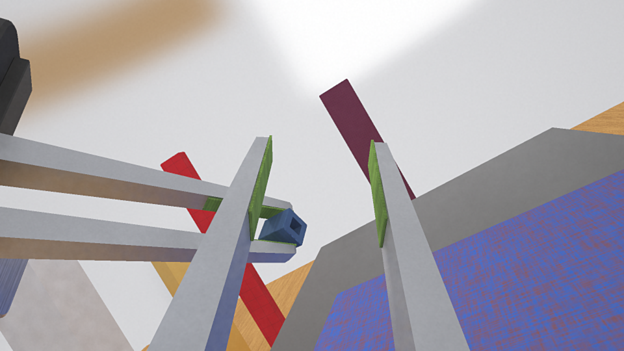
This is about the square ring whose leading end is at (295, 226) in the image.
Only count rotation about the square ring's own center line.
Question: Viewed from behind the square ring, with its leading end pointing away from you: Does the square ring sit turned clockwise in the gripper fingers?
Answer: No
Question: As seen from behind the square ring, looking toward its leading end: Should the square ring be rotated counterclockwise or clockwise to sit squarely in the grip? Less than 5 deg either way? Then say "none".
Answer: Clockwise
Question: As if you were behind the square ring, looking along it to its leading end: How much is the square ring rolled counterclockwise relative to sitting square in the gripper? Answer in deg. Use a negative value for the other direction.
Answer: 23.3
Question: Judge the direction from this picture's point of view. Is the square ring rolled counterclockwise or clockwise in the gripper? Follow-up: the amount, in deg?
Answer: 23.3 deg clockwise
